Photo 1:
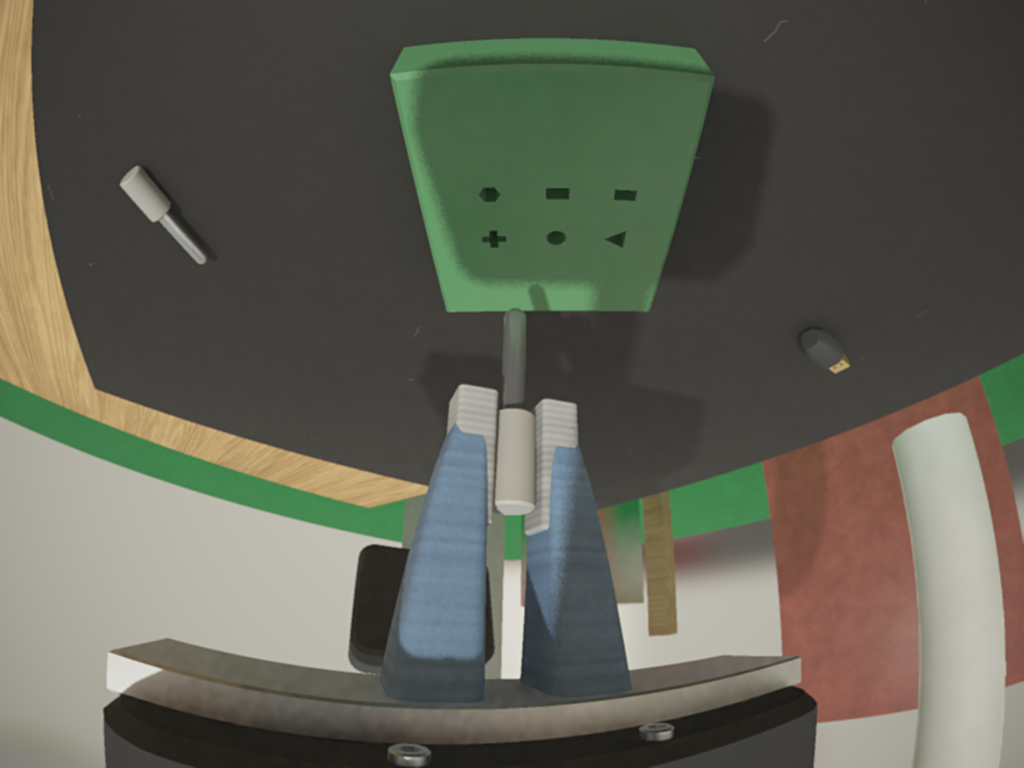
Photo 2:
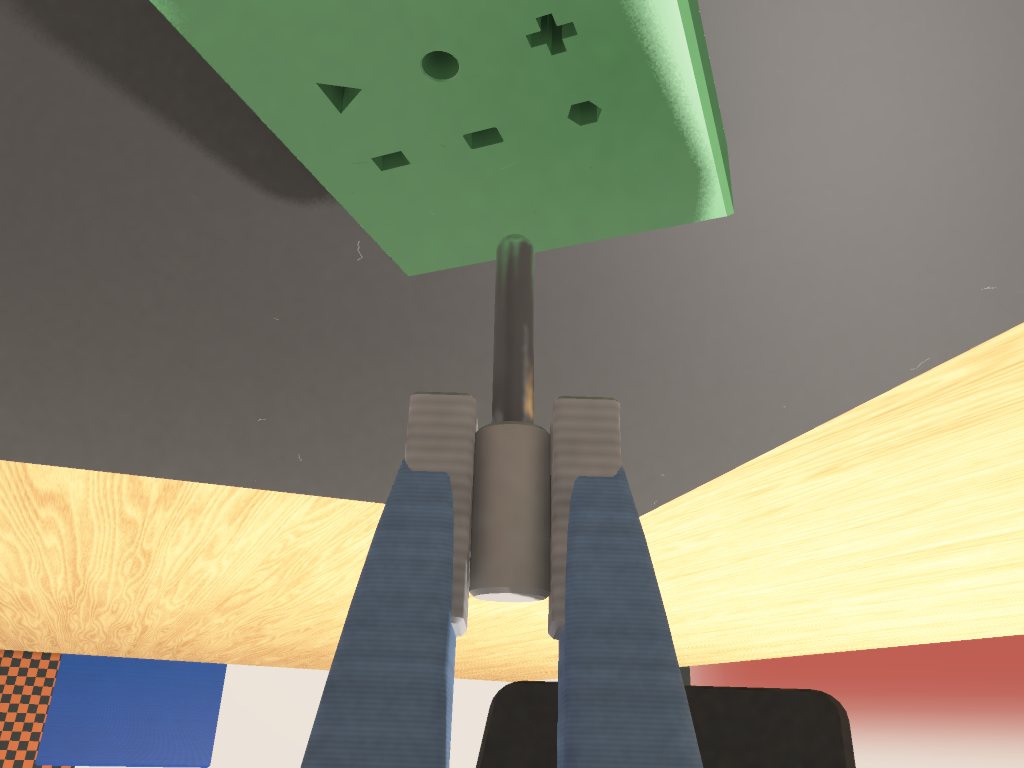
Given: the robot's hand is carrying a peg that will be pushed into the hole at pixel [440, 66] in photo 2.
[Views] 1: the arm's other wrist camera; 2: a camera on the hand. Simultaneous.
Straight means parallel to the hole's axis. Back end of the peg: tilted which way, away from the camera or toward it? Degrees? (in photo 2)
Away from the camera, 2°

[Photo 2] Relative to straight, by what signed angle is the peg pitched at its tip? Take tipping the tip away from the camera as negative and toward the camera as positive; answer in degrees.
+2°

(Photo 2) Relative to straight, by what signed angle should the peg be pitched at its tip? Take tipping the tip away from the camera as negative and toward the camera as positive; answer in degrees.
-2°

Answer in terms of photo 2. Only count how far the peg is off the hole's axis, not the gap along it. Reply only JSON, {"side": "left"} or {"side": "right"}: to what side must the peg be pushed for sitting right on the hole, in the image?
{"side": "left"}

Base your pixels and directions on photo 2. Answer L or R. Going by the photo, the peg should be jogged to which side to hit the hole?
L
